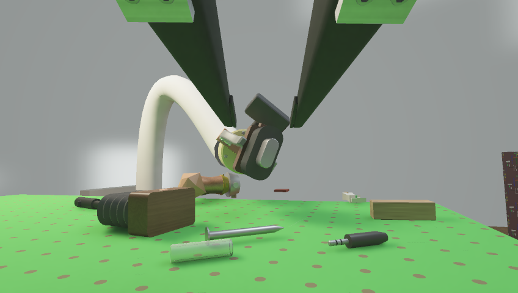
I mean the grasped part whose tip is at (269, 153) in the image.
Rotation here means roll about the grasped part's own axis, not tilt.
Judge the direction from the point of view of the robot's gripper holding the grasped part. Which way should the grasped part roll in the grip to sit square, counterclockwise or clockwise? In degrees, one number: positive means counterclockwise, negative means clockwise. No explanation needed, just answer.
15
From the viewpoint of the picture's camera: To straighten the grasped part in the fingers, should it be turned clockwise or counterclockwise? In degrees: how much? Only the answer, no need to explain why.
15 degrees clockwise
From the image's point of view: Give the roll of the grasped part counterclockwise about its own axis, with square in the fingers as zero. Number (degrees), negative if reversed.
15
